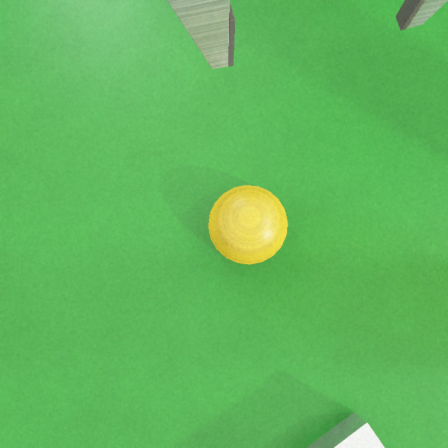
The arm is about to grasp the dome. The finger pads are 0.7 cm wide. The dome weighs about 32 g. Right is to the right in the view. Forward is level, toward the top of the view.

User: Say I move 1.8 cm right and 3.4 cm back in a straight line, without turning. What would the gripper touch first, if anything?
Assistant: Nothing
